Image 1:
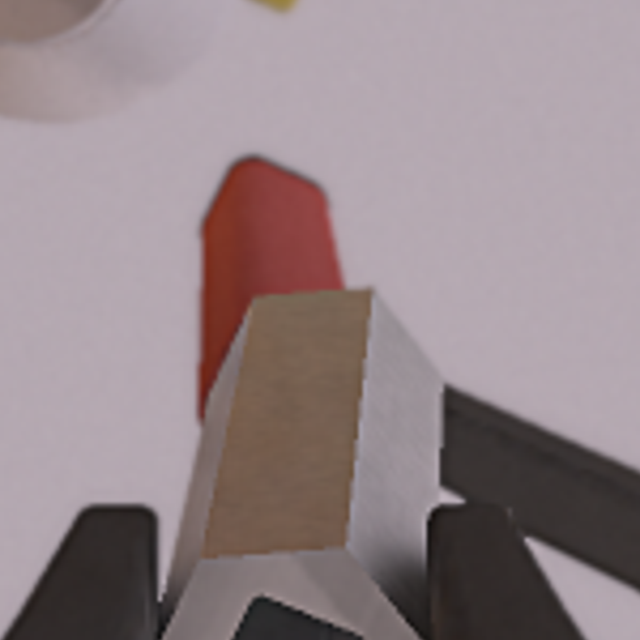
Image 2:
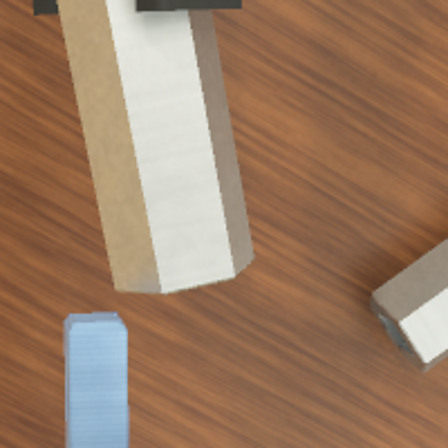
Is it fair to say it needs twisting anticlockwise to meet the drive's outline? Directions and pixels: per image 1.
No
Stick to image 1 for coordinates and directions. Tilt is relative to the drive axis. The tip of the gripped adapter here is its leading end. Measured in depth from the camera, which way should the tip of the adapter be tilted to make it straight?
Away from the camera
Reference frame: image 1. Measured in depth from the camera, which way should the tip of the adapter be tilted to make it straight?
Away from the camera
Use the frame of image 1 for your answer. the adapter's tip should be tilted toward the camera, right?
no
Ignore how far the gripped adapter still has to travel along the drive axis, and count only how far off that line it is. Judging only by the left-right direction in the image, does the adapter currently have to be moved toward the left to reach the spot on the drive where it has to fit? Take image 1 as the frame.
Yes
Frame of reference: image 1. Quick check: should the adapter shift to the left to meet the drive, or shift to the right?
It should shift to the left.
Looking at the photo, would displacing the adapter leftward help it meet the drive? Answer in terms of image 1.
Yes
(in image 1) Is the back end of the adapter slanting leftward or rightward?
It slants leftward.
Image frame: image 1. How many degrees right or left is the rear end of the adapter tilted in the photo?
6° left.
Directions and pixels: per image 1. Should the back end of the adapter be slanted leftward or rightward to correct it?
It should be slanted rightward.
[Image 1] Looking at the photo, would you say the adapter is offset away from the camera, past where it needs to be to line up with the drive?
No
